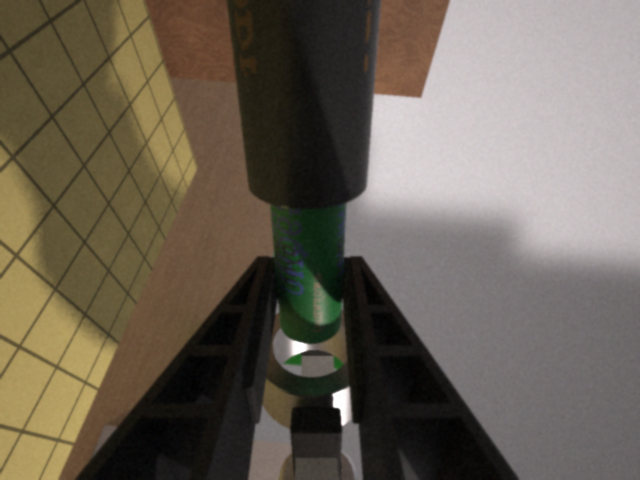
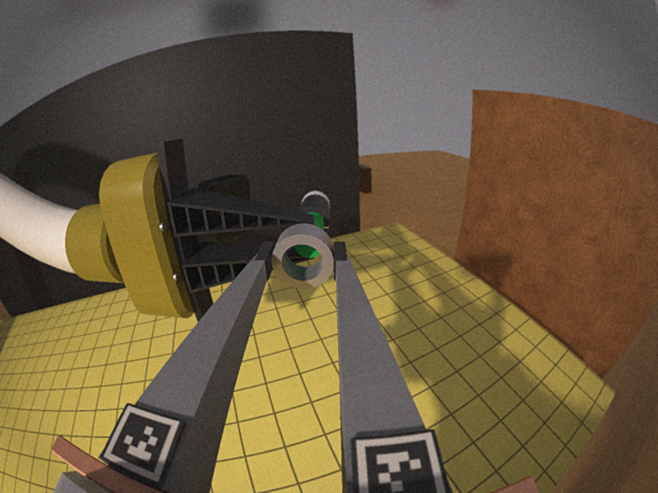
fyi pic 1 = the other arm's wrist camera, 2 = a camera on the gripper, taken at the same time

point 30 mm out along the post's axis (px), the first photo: (312,392)
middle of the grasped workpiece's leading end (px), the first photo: (312,342)
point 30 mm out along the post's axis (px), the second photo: (304,273)
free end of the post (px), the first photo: (310,320)
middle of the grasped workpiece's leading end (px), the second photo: (304,250)
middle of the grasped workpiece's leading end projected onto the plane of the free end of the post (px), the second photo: (305,245)
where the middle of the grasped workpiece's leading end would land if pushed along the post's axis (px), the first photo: (312,325)
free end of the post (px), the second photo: (308,245)
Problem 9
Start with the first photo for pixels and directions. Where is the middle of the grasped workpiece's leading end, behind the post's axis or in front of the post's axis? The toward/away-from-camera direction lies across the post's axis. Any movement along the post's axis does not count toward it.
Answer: in front
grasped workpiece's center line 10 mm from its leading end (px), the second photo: (303,258)
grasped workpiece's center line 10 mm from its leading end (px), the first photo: (312,368)
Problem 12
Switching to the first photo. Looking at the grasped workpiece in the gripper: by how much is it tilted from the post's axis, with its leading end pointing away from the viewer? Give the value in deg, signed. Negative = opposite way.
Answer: 0
